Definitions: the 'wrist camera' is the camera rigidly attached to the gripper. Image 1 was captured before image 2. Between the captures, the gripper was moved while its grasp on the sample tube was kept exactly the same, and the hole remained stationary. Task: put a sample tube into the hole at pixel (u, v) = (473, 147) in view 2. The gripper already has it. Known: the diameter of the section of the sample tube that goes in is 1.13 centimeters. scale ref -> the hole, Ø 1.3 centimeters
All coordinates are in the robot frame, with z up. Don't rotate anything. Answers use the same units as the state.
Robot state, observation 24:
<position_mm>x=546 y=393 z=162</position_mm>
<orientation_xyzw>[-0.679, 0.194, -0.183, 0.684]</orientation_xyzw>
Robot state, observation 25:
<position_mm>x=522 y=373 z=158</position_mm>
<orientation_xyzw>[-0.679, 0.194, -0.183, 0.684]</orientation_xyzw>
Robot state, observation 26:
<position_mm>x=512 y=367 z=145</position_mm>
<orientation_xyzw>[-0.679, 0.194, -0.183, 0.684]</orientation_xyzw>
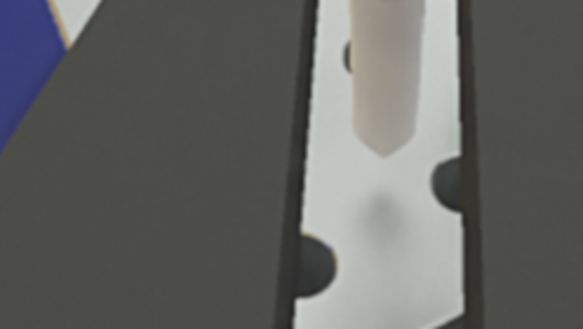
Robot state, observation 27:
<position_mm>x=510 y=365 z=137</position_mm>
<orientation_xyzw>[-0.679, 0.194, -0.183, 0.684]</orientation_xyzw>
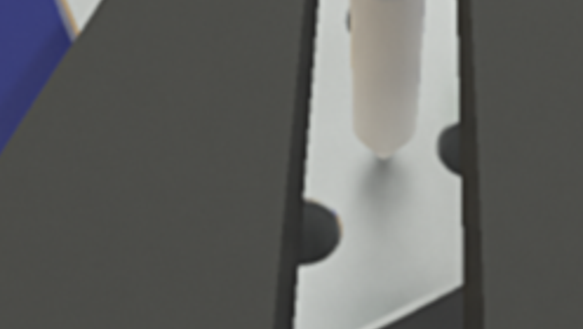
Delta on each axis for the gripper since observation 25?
x=-12 y=-8 z=-21

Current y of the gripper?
365 mm

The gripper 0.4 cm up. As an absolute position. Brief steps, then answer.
Now at x=510 y=365 z=137
Move by x=0 y=0 z=4
x: 510 + 0 = 510
y: 365 + 0 = 365
z: 137 + 4 = 141
Final answer: x=510 y=365 z=141
